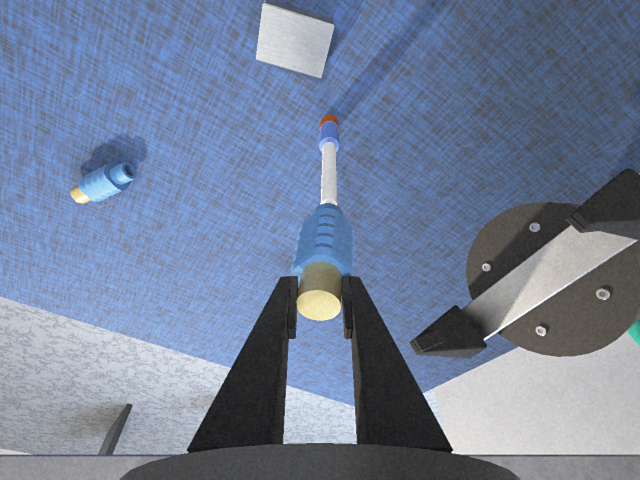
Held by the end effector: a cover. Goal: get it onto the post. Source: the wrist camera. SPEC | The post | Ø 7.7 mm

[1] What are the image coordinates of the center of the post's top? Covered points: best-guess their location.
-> (328, 207)

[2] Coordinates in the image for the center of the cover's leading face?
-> (328, 215)

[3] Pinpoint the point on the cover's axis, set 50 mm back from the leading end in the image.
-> (318, 302)

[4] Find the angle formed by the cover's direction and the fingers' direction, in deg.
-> 8°

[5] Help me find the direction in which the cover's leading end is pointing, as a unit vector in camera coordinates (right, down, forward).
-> [0.08, -0.61, 0.79]

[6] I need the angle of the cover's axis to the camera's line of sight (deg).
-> 34°

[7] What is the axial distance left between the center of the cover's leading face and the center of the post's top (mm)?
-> 11.6 mm

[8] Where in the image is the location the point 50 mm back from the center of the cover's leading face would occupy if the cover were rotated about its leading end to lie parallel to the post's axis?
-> (327, 310)

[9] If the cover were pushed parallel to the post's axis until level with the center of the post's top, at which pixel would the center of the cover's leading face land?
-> (328, 199)

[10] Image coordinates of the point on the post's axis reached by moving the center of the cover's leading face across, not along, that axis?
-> (328, 222)

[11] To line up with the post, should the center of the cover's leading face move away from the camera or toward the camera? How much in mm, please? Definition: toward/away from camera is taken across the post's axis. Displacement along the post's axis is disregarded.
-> away, 4.1 mm

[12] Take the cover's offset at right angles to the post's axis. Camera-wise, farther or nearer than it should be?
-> Nearer

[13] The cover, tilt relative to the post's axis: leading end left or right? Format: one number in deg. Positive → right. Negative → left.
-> 3

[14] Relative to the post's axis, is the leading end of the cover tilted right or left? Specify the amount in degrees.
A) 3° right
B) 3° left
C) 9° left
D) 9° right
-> A

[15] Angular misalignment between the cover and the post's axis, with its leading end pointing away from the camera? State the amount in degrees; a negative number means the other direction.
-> 4
